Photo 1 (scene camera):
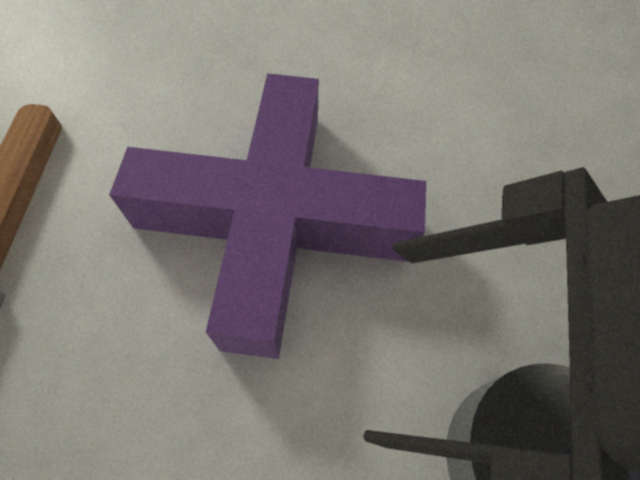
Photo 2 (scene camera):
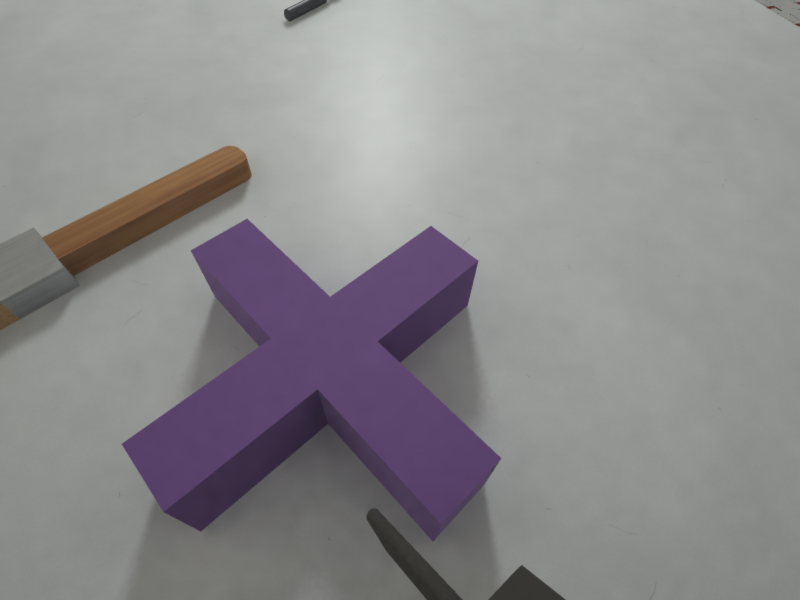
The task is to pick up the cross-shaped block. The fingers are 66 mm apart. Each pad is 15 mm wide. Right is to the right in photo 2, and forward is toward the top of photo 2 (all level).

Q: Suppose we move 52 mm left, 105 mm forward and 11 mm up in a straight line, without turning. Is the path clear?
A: Yes
